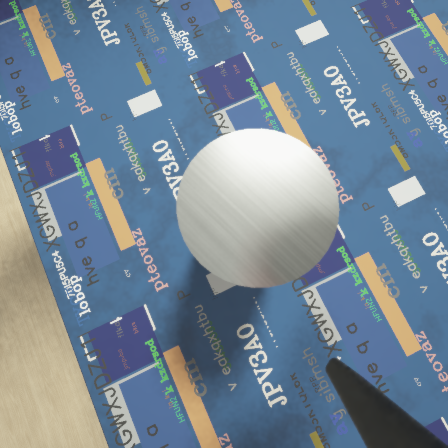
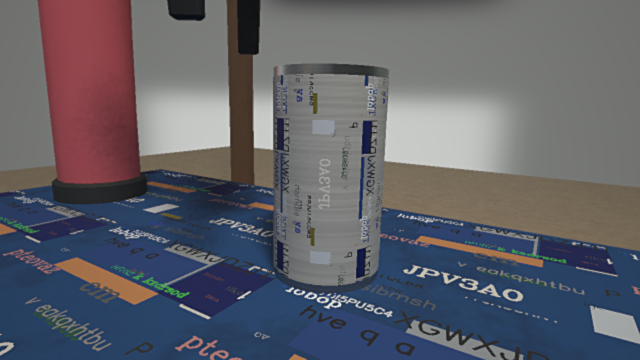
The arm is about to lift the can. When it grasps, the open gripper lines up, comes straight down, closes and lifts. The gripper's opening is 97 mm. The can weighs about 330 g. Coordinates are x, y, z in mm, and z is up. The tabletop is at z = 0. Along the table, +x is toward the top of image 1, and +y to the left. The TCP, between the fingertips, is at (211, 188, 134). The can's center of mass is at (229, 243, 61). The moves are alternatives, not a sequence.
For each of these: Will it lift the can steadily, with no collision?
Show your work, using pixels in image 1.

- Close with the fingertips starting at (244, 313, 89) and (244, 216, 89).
Open fingertips: (120, 190) and (301, 190)
Their height above the table: 89 mm
Way in: a finger hits the can at (324, 177).
Answer: No

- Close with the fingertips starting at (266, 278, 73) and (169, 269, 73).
Open fingertips: (190, 162) and (201, 328)
Their height above the table: 73 mm
Way in: clear.
The fingers overlap it by 49 mm from their tips.
They meet a corner or a slope.
That's too steep for friction to hold.
Answer: No
